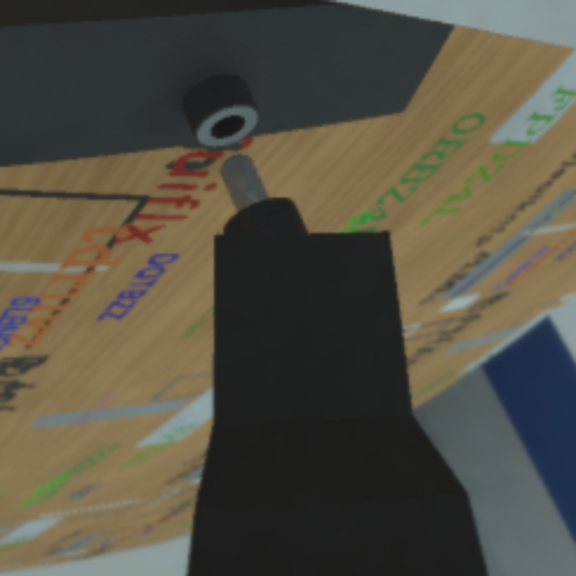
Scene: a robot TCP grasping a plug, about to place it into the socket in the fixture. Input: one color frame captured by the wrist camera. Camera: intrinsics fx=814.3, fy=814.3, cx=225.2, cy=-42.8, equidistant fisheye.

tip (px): (234, 161)
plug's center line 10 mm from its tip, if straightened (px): (256, 213)
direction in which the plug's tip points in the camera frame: [-0.34, -0.65, 0.67]
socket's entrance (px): (227, 126)
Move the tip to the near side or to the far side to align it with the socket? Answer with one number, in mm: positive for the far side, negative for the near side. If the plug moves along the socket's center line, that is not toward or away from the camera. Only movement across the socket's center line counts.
3.3
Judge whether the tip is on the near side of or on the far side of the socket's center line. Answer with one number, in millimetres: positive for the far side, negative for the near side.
-3.3
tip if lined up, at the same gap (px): (245, 167)
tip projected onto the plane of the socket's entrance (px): (216, 120)
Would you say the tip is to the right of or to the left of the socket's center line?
left
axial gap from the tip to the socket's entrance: 8.5 mm
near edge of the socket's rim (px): (223, 117)
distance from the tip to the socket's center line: 3.5 mm
